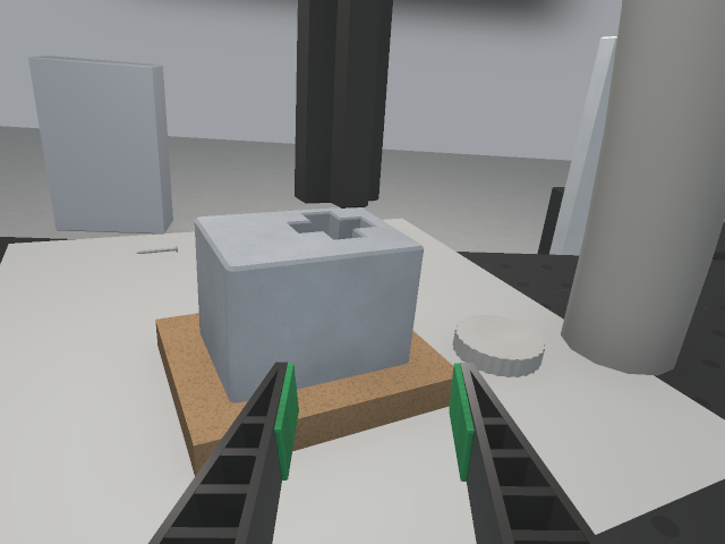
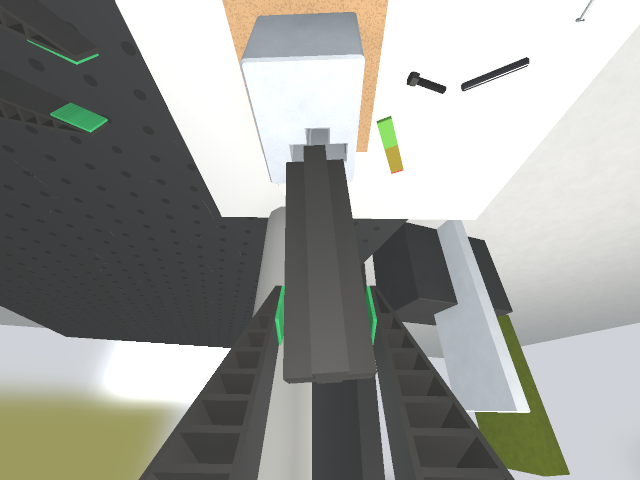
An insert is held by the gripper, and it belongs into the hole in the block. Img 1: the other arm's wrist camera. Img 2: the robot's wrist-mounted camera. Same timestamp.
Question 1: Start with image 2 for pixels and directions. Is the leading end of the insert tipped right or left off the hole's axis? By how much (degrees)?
left, 4 degrees
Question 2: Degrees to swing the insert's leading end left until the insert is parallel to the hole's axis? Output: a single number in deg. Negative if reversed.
-4
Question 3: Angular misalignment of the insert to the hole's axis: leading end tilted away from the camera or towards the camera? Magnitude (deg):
towards, 1 degree
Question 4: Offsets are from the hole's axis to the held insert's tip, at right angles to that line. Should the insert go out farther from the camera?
No
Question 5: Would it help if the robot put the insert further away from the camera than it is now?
No
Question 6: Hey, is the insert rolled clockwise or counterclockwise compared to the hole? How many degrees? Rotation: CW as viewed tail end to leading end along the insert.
clockwise, 1 degree
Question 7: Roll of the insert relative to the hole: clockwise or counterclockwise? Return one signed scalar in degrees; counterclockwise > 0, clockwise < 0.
-1
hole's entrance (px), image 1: (332, 224)
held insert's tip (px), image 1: (336, 199)
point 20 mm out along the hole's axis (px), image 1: (334, 184)
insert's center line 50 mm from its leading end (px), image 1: (341, 90)
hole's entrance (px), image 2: (318, 154)
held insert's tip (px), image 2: (315, 167)
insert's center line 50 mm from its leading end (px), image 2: (319, 226)
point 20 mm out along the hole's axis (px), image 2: (317, 173)
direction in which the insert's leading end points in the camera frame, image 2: [-0.06, -0.84, 0.53]
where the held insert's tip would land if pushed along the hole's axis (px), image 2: (315, 155)
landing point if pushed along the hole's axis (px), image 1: (335, 225)
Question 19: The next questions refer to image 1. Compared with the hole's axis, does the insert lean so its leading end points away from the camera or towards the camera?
towards
